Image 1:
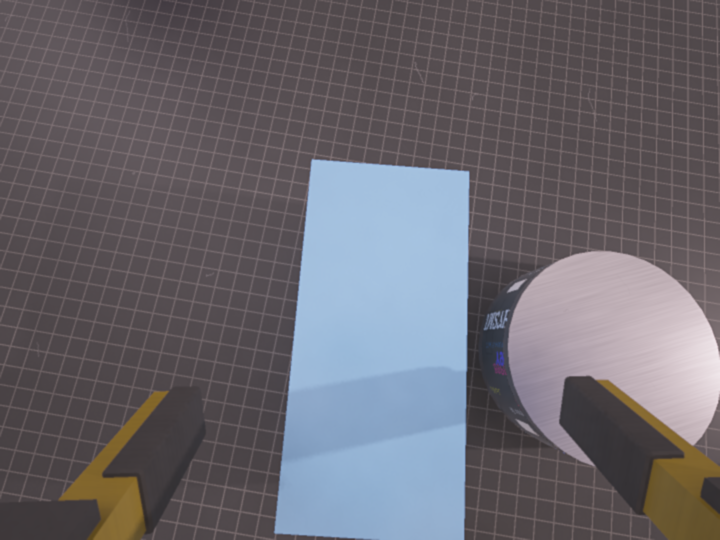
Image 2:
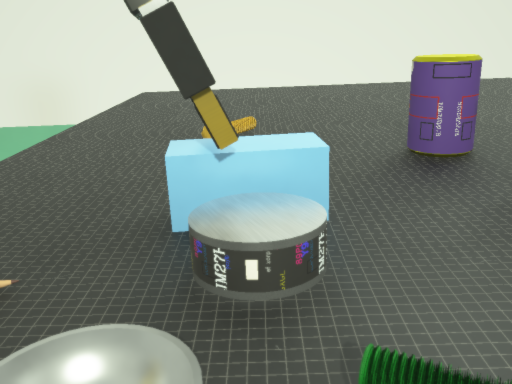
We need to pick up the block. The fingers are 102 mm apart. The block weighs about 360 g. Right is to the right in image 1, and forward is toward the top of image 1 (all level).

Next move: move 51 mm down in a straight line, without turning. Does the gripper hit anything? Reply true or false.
true
